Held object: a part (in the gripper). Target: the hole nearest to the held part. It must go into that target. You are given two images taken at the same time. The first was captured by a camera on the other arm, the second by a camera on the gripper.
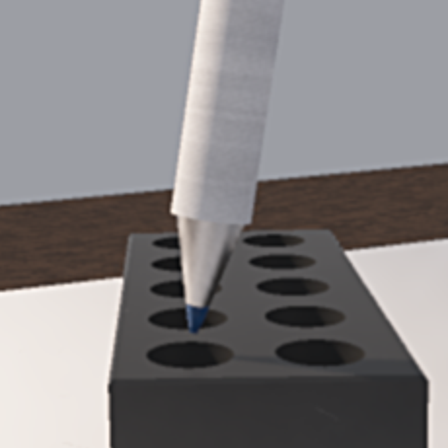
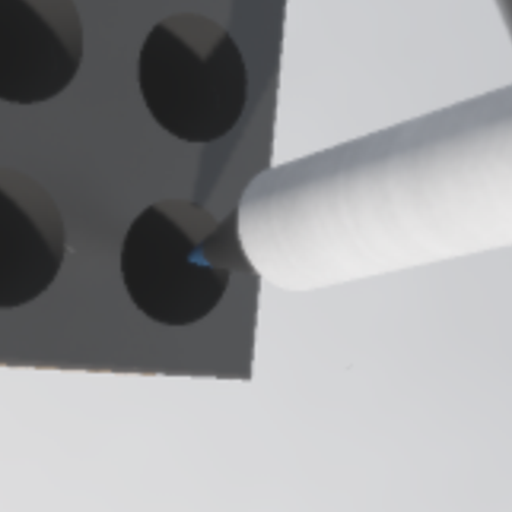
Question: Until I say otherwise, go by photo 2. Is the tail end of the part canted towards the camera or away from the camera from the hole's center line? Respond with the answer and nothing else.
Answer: Towards
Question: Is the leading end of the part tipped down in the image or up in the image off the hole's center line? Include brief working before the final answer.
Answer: Leading end at (193, 256)
50 mm back along its center line: (440, 186)
If it were straight, that would be at (465, 267)
The difference has a component of 79.7 px up in the image
At about 9.36 px/mm, that's 79.7 / 9.36 = 8.5 mm
Its tail end leans asin(8.5 / 50) = 10° that way, so its leading end points down in the image
So: Down
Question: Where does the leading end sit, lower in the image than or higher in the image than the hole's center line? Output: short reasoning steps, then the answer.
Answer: Leading end at (193, 256), hole at (177, 262)
Gap along the axis ≈ 4.2 mm
Pushed straight in, it lands at (175, 256)
Its miss has a component of 6.4 px up in the image
Scale that way ≈ 7.4 px/mm
Offset = 6.4 / 7.4 = 0.9 mm
So: Higher
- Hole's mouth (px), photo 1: (190, 354)
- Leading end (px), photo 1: (193, 332)
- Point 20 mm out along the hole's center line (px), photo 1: (188, 254)
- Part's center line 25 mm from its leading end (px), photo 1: (212, 206)
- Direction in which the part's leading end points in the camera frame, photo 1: [-0.13, 0.98, 0.12]
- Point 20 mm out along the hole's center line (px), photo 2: (270, 266)
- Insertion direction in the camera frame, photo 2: [-0.76, -0.09, 0.64]
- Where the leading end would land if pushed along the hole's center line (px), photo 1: (194, 353)
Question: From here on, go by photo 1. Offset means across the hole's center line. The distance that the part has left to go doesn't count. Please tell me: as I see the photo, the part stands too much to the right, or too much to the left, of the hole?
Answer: Too much to the right
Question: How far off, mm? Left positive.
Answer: -0.8 mm
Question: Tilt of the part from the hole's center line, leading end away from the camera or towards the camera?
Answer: Towards
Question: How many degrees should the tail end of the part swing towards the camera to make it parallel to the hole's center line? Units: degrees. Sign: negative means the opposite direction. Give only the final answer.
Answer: 5
